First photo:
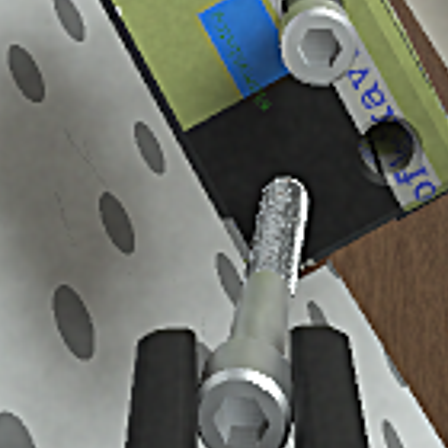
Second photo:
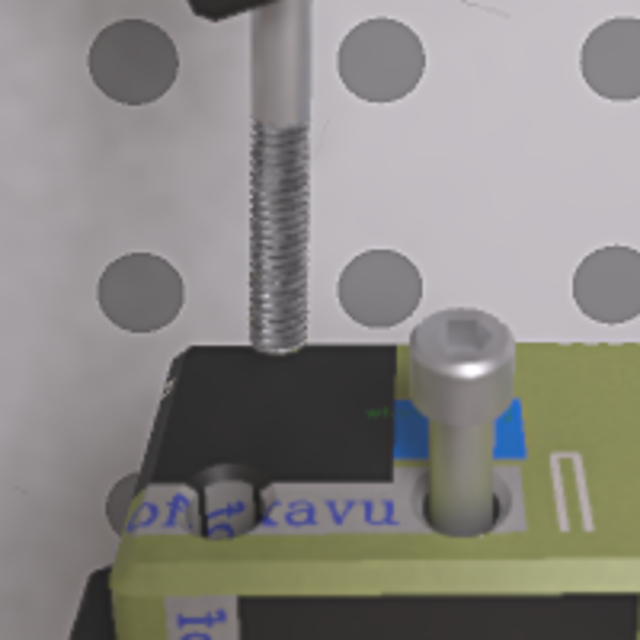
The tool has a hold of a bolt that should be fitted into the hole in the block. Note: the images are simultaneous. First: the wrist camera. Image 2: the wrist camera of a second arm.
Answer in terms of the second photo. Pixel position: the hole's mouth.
[225, 500]

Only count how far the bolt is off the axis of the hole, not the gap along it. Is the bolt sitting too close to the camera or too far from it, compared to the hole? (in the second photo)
Too far

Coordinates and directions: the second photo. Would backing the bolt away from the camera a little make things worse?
Yes

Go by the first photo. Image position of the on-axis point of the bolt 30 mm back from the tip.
[253, 362]

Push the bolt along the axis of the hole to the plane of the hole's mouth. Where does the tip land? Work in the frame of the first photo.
[283, 176]

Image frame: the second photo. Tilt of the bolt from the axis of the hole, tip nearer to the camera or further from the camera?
nearer

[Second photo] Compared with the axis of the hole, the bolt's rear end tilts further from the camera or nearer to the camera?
further

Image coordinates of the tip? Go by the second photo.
[278, 340]

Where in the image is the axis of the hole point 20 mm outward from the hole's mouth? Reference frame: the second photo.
[209, 276]

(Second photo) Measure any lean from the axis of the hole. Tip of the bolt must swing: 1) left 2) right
2

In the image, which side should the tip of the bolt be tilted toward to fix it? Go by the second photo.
Right

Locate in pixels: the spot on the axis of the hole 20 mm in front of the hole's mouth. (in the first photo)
[416, 230]

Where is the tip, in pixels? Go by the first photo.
[286, 198]

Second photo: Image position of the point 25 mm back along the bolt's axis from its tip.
[281, 52]

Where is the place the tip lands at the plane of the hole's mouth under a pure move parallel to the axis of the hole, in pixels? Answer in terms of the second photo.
[281, 398]

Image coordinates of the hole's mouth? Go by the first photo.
[388, 150]
